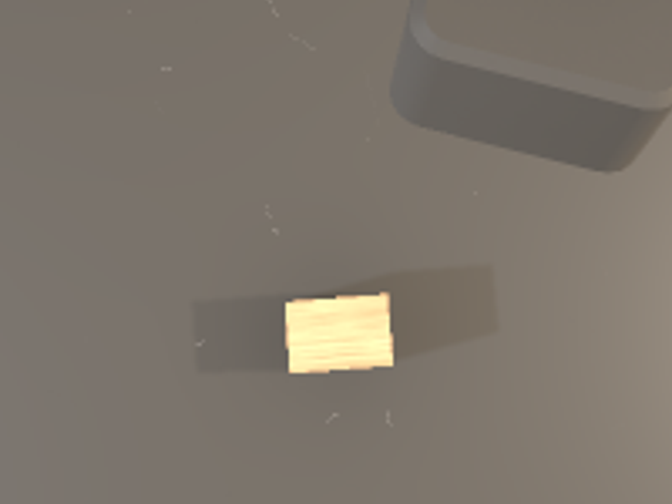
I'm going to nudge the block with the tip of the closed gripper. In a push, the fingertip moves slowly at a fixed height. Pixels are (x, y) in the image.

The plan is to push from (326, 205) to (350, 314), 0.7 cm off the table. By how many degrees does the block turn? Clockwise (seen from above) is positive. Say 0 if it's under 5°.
22

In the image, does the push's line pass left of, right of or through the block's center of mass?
Right of it

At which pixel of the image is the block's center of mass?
(337, 333)

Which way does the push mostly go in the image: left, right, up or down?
down
